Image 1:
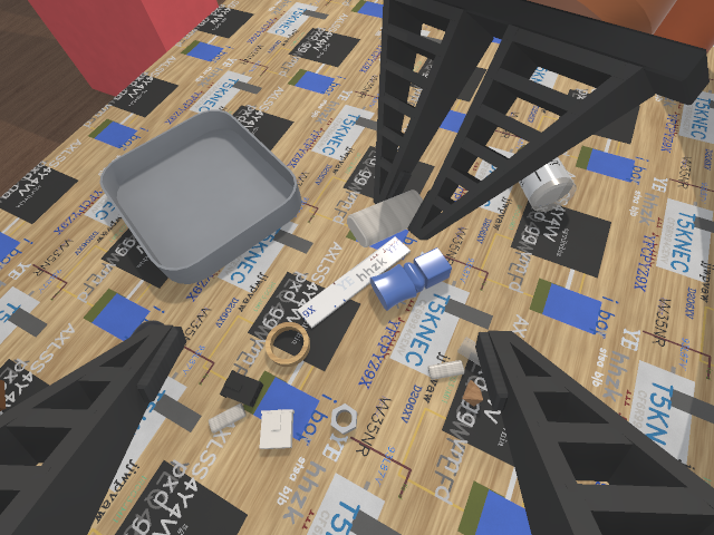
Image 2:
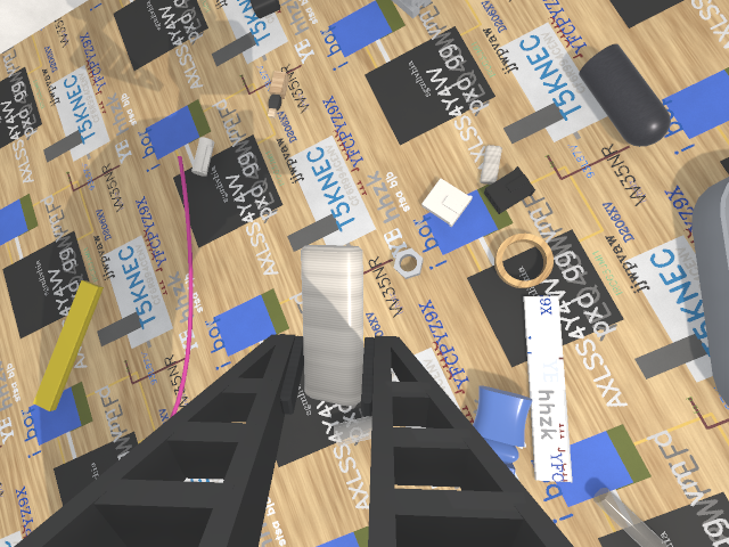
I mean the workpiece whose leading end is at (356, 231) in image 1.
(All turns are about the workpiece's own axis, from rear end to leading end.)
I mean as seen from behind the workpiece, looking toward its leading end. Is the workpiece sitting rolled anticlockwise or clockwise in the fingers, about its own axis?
anticlockwise
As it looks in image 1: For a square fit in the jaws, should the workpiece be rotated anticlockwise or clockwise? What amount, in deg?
anticlockwise, 23°
